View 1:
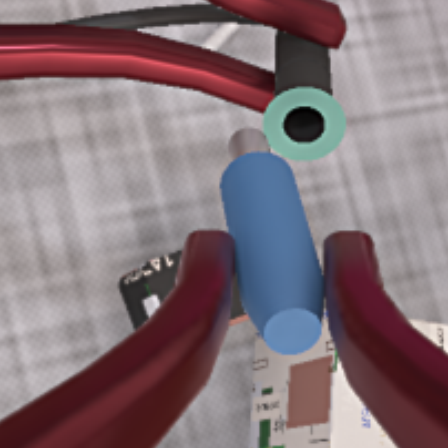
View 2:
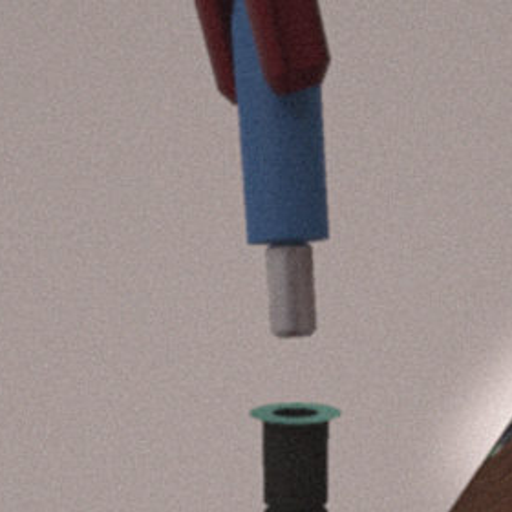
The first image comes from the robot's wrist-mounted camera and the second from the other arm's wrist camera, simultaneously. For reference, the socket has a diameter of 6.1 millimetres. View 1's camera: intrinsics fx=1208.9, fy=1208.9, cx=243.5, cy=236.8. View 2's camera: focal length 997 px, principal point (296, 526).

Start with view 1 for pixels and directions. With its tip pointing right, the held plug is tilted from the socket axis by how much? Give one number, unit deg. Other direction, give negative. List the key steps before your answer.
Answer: Tip at (247, 142)
30 mm back along its center line: (277, 269)
If it were straight, that would be at (240, 271)
The difference has a component of 37.3 px right
At about 8.75 px/mm, that's 37.3 / 8.75 = 4.3 mm
Its back end leans asin(4.3 / 30) = 8° that way, so its tip points left
Answer: -8
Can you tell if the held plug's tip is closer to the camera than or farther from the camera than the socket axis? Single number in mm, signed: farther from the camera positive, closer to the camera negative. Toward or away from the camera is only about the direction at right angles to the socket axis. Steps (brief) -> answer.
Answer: View 1: tip at (247, 142), socket at (304, 124)
View 2: tip at (294, 337), socket at (295, 412)
Let g be the gap along the axis, d the offset away from view 1's camera, and s the offset to the right in view 1
s ≈ -7.9 mm
In view 1 it looks 2.1 mm out along the axis: 0.48 g + 0.88 d + 0.04 s = 2.1
In view 2 it looks 8.9 mm out along the axis: 0.98 g + 0.08 d + 0.21 s = 8.9
Solving: g = 11.0 mm, d = -3.3 mm
Answer: -3.3
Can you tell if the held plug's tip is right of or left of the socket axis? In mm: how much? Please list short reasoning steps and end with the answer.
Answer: Tip at (247, 142), socket at (304, 124)
Gap along the axis ≈ 11.1 mm
Pushed straight in, it lands at (249, 104)
Its miss has a component of 54.9 px left
Scale that way ≈ 6.99 px/mm
Offset = 54.9 / 6.99 = 7.9 mm
Answer: 7.9 mm left
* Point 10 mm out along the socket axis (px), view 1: (305, 159)
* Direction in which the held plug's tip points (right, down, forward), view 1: [-0.11, -0.55, 0.83]
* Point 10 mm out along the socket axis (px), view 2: (294, 335)
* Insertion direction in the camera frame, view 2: [0.01, 0.94, 0.33]
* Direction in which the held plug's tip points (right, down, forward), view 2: [0.06, 0.98, 0.20]
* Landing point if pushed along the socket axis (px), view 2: (294, 428)
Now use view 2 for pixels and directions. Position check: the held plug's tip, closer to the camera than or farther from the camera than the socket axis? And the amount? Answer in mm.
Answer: 8.5 mm closer
